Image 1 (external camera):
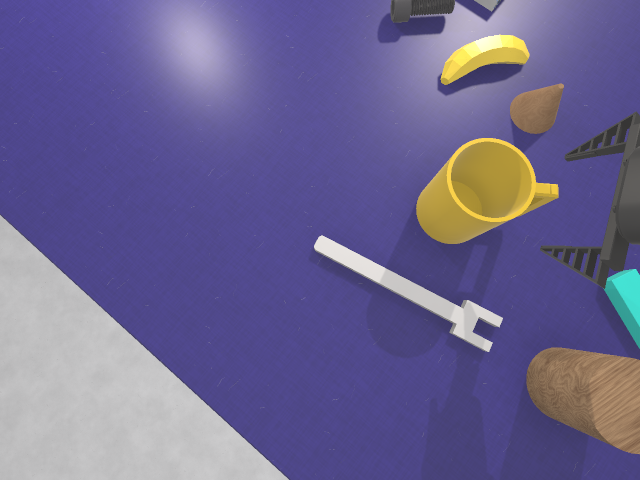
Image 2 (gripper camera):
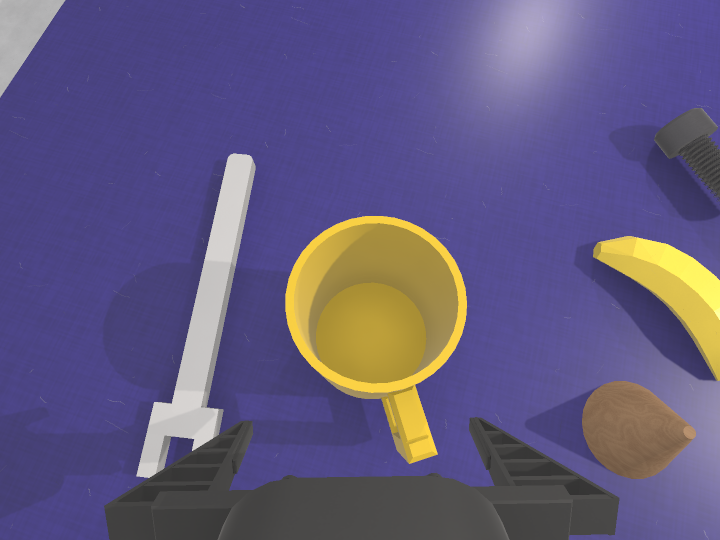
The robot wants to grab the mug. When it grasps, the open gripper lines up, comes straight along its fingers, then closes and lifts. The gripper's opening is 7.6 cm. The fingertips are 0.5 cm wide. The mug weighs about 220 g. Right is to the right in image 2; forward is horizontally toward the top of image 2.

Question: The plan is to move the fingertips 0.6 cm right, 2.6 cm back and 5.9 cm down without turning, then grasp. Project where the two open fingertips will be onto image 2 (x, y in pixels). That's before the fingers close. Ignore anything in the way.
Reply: [292, 481] and [456, 479]

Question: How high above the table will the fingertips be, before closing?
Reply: 4.8 cm

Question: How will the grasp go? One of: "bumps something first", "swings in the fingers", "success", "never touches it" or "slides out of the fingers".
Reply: never touches it

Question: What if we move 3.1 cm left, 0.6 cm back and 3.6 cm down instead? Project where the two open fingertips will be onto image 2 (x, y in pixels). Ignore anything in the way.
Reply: [198, 440] and [377, 437]

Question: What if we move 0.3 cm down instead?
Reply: [254, 426] and [467, 423]

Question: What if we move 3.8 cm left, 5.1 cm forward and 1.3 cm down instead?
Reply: [179, 296] and [361, 293]
